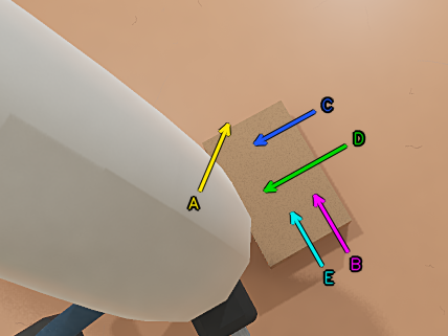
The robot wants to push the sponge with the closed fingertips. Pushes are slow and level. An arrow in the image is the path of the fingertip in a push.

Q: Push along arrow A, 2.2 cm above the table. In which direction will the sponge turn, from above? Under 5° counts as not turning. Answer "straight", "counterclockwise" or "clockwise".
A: clockwise
